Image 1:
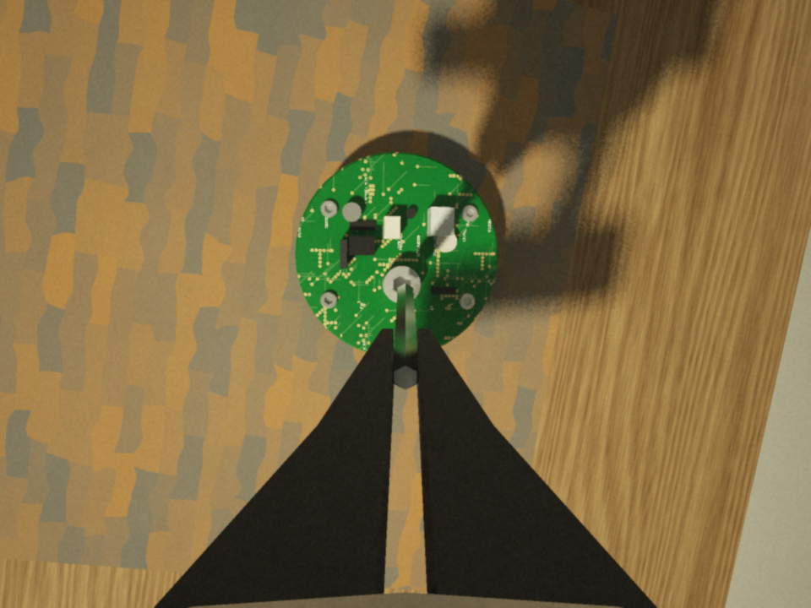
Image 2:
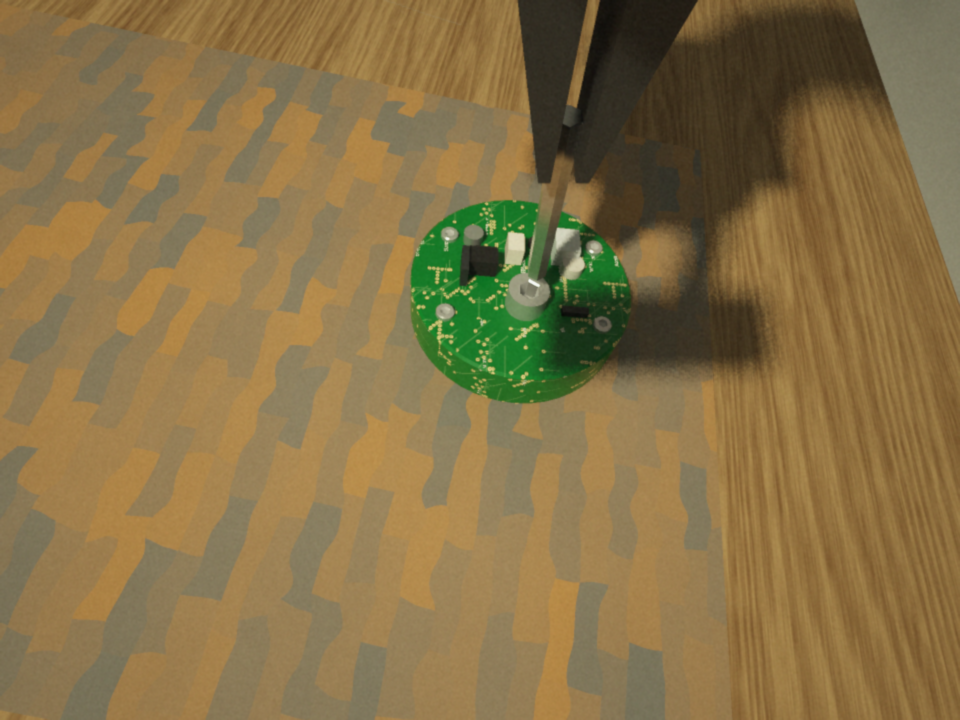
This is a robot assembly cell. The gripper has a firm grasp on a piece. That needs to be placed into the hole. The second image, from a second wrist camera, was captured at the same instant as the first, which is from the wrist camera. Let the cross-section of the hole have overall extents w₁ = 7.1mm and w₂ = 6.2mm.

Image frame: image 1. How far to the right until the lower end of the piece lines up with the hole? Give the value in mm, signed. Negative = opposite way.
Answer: 0.0

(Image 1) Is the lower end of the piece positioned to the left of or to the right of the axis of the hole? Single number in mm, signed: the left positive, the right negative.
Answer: 0.0
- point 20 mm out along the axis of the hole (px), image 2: (542, 248)

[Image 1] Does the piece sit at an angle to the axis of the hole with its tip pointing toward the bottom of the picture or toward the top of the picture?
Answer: up

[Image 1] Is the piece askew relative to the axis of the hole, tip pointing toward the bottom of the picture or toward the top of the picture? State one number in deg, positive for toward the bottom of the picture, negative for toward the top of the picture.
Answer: -12
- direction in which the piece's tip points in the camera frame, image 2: [0.00, 0.31, 0.95]

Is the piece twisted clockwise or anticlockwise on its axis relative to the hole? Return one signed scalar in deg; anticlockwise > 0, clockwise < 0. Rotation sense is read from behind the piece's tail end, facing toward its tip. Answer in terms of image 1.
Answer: 2

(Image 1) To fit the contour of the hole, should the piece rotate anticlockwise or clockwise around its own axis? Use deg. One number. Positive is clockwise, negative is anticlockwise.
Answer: 2

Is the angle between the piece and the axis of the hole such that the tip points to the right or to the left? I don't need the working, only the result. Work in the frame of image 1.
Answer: right

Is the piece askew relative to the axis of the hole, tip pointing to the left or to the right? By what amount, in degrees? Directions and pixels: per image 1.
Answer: 6° right
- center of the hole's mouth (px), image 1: (402, 284)
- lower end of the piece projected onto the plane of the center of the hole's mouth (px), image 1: (402, 289)
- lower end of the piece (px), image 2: (536, 272)
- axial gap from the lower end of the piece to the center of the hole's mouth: 11.0 mm

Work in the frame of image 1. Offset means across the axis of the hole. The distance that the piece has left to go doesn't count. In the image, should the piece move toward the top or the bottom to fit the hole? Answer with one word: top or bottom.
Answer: top

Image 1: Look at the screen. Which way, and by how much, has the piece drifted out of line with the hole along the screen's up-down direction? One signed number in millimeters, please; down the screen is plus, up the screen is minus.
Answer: +1.8 mm
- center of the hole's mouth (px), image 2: (529, 289)
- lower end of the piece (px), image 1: (405, 291)
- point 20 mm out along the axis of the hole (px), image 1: (408, 288)
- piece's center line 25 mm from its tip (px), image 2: (545, 229)
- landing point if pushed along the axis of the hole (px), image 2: (529, 293)
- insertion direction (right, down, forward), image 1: [-0.11, -0.09, 0.99]
